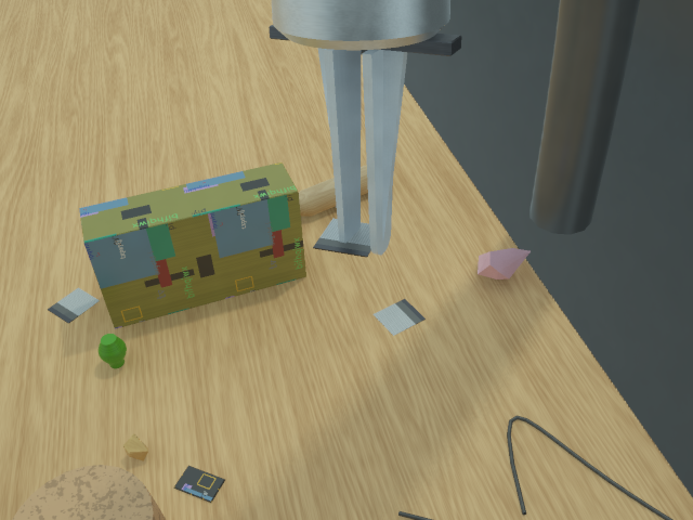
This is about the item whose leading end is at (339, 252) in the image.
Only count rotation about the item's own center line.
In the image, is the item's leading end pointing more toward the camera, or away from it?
toward

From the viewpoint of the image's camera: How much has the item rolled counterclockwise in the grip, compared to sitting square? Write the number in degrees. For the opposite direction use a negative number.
-2
